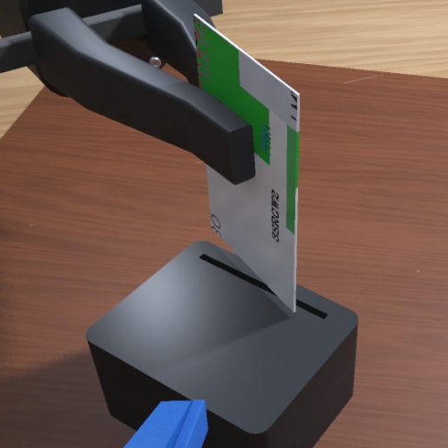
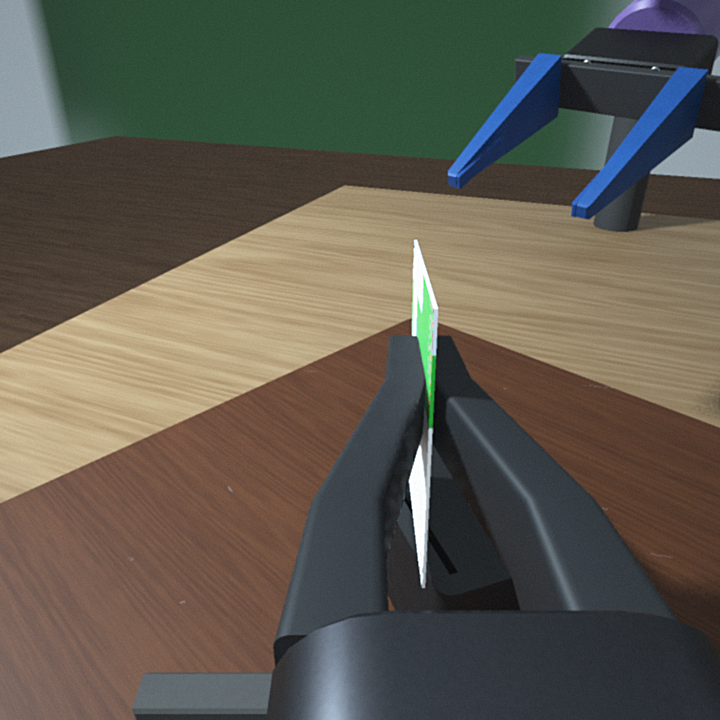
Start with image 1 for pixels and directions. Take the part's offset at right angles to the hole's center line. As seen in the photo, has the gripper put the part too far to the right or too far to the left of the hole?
It has put it too far to the left.
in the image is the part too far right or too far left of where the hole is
too far left
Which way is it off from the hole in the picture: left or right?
Left
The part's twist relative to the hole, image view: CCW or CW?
CW
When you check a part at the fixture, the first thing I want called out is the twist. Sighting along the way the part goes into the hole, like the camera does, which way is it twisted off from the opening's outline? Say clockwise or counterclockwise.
clockwise
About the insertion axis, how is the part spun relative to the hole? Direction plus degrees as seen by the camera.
CW 19.6°
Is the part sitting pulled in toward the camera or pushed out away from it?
Pushed out away from the camera, 6.8 mm.
